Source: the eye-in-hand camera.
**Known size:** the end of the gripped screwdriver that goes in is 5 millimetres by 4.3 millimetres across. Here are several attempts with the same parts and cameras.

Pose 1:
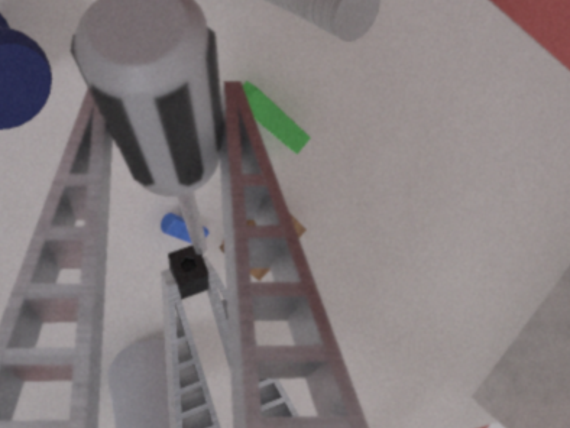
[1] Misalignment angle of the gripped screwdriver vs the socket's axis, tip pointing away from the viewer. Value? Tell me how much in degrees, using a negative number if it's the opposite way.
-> 3.3
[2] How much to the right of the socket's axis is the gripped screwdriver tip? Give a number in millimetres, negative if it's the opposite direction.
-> 4.7
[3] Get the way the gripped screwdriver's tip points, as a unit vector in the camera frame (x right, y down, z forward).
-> [0.10, 0.43, 0.90]

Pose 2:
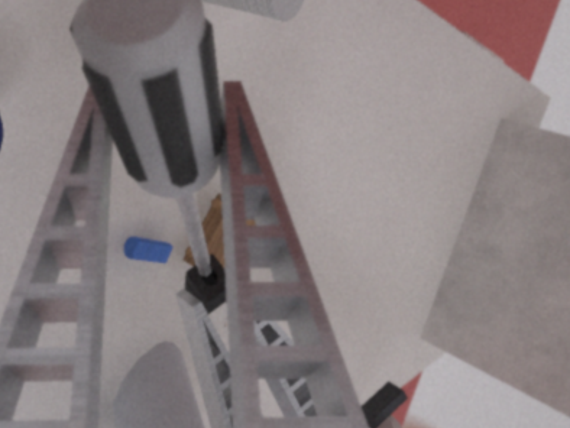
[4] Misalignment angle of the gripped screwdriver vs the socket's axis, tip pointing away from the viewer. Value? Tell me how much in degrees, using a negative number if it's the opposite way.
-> 2.0
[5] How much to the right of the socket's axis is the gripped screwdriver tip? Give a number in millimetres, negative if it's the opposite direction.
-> -2.3
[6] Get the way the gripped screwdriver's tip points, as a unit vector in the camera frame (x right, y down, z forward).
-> [0.11, 0.50, 0.86]

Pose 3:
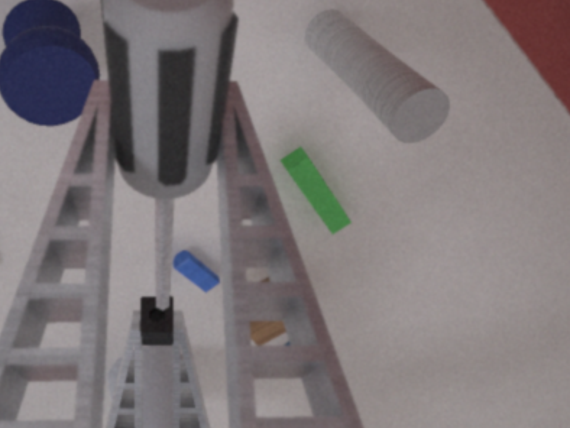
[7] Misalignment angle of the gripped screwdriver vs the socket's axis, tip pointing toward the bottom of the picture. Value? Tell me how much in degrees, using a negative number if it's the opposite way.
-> 6.2
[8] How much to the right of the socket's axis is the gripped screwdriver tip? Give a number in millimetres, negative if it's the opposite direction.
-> 2.2
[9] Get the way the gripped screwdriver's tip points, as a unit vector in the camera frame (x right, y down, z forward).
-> [-0.04, 0.61, 0.79]

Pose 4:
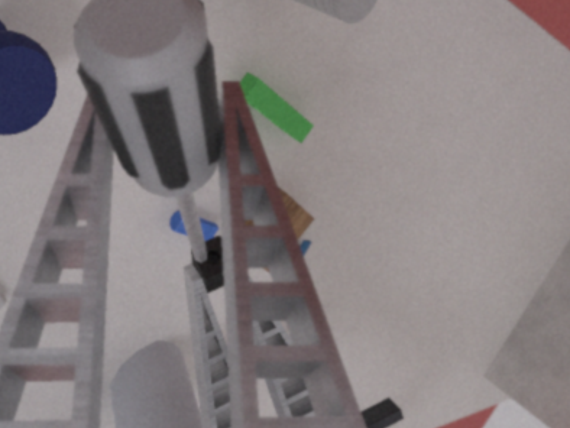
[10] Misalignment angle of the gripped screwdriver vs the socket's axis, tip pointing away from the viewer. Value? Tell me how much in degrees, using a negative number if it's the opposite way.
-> 1.8
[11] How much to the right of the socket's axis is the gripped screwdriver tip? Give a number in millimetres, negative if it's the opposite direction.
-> -4.3
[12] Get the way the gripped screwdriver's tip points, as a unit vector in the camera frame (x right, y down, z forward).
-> [0.10, 0.45, 0.89]

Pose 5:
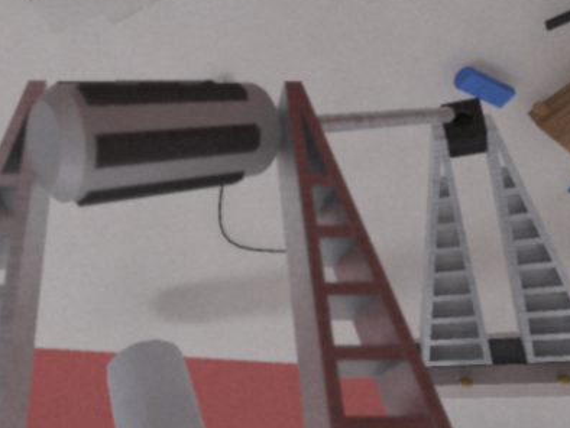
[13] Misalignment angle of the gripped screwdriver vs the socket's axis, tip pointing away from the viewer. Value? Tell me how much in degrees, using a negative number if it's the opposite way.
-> 17.8
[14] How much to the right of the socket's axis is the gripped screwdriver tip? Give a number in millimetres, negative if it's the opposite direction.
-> -4.2
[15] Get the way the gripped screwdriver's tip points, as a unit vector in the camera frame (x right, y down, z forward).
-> [0.81, -0.07, 0.59]

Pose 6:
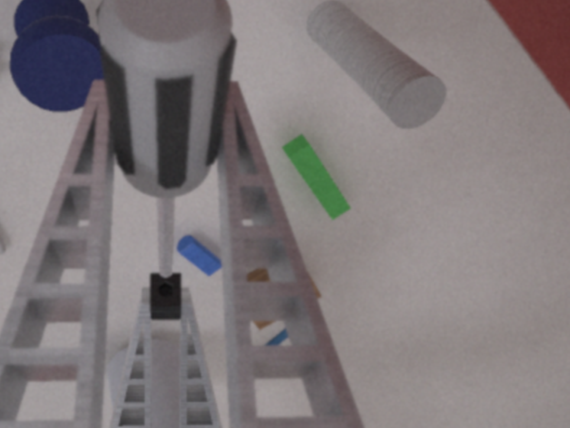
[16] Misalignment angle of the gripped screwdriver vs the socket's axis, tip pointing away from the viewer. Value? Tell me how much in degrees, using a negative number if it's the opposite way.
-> 0.0
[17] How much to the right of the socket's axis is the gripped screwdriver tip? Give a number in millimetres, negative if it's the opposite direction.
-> 0.0
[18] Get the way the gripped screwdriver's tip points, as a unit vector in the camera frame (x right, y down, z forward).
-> [-0.03, 0.51, 0.86]

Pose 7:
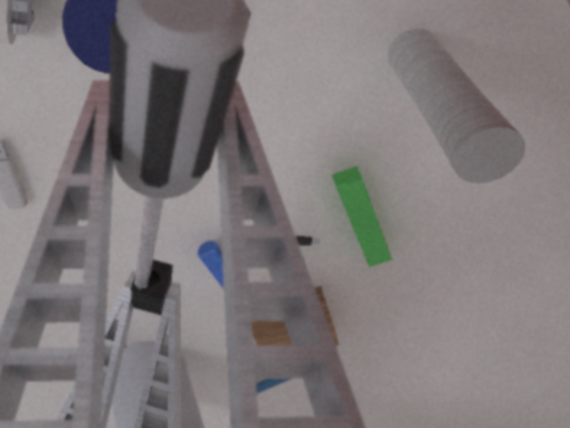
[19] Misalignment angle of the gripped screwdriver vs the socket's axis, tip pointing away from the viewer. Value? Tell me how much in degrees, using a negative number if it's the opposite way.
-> -1.7
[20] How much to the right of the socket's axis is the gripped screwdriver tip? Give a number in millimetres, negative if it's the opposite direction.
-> -3.8
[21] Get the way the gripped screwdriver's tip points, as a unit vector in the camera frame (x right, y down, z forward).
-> [-0.11, 0.54, 0.83]

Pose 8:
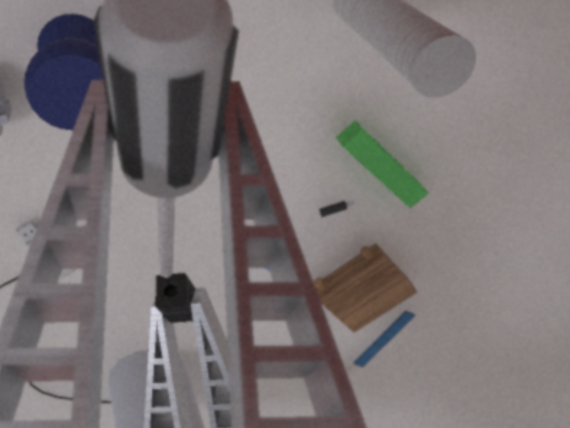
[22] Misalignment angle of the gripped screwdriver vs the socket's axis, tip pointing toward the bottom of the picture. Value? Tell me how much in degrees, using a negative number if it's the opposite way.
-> -1.6
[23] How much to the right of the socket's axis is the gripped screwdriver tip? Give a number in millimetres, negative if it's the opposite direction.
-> 3.5
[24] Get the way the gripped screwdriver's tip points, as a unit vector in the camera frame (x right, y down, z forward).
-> [-0.03, 0.51, 0.86]
